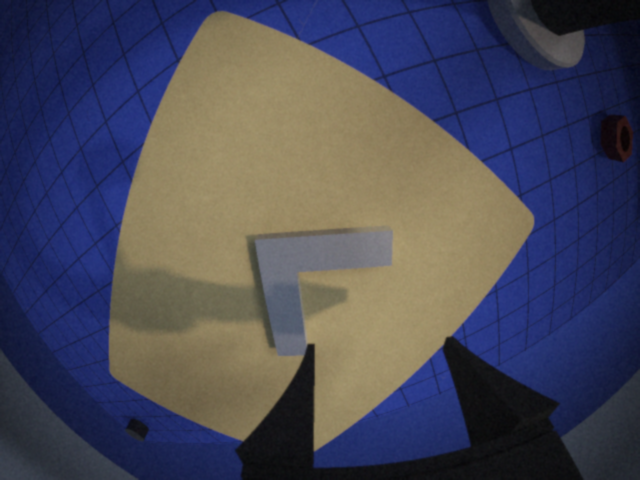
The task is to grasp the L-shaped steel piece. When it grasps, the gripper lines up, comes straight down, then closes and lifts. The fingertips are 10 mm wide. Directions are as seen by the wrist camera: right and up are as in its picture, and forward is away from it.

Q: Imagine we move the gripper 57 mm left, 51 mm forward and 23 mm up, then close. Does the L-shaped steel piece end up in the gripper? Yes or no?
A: Yes

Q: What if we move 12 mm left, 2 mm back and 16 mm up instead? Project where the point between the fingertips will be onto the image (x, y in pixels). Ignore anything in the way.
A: (362, 320)

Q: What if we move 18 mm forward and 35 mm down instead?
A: (372, 387)

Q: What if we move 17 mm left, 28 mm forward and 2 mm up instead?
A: (345, 328)

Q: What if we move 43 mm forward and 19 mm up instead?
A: (369, 295)

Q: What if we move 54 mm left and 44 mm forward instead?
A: (286, 323)

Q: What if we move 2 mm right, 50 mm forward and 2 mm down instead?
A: (369, 322)

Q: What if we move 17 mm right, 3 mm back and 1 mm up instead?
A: (416, 346)

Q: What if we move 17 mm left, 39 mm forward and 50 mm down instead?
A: (341, 391)
